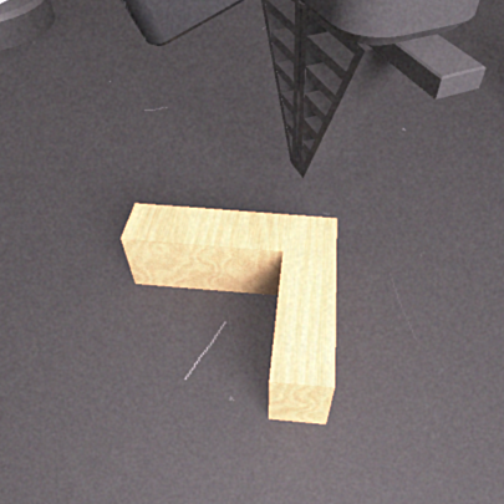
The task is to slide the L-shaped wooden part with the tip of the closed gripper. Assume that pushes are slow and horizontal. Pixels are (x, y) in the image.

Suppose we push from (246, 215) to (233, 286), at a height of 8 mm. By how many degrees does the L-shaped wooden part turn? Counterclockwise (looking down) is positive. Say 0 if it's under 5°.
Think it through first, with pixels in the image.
In the image, it goes mostly down.
The center of mass is at (258, 282). Projected to the push's height, it's at (259, 291).
The push's line passes left of the center of mass.
Pushing down, left of the center of mass, turns it counterclockwise.
Answer: 22
